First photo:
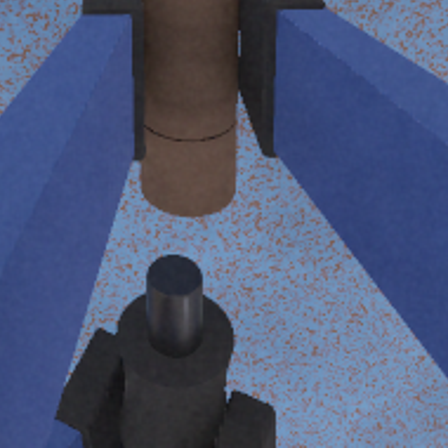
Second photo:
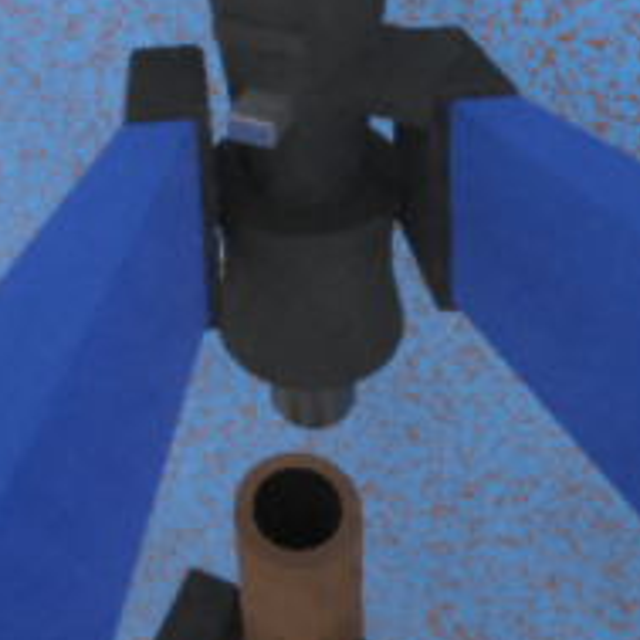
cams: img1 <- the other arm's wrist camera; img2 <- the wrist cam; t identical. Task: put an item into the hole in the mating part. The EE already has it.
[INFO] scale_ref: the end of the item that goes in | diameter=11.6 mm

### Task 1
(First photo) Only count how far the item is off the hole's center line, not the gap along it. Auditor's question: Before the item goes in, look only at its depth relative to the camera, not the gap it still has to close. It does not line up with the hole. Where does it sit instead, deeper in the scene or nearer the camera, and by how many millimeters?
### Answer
Deeper in the scene, 1.2 mm
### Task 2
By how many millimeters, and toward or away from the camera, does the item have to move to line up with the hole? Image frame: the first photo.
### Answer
1.2 mm toward the camera.
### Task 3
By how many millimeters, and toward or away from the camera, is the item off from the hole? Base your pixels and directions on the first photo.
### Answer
1.2 mm away from the camera.
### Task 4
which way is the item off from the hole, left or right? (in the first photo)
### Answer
left
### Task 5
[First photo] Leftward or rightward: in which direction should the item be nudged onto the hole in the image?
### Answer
Rightward
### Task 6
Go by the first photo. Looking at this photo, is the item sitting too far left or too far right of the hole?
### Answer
It's sitting too far left.
